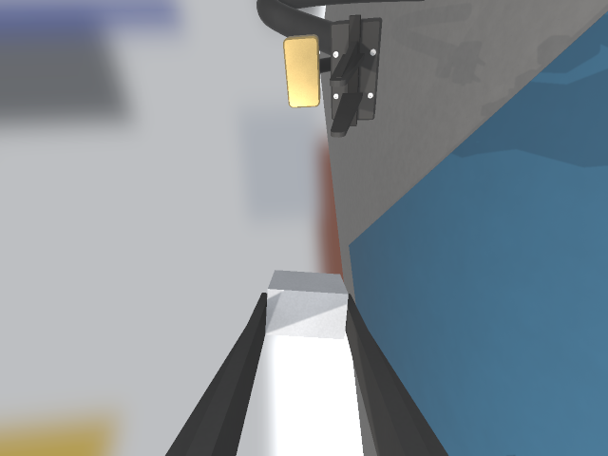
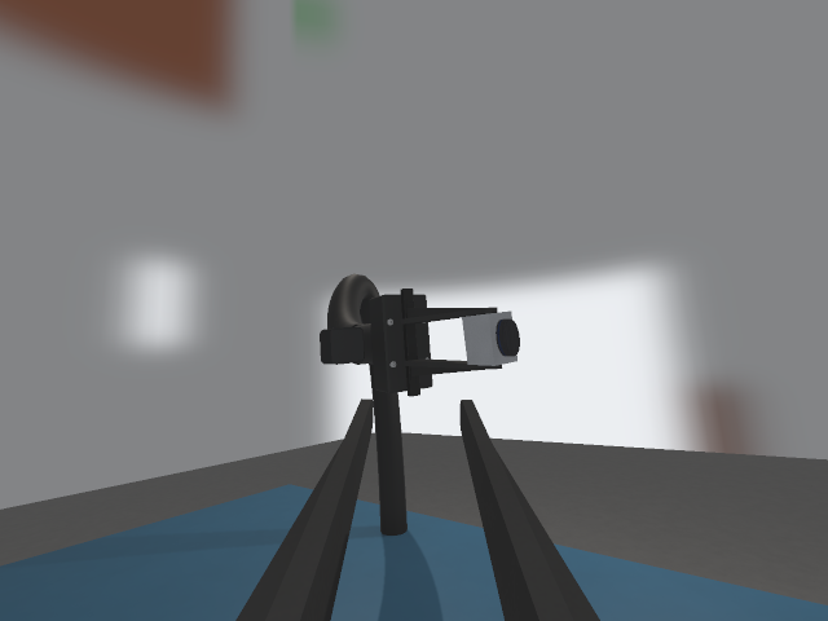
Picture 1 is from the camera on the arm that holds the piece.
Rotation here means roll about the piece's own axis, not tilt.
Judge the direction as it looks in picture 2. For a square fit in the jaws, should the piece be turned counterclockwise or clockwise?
clockwise
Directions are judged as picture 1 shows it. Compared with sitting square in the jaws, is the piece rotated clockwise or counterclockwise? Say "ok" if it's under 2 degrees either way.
clockwise
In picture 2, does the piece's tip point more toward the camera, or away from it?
toward
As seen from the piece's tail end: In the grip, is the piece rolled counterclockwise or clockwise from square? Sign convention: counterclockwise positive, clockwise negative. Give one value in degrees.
-3
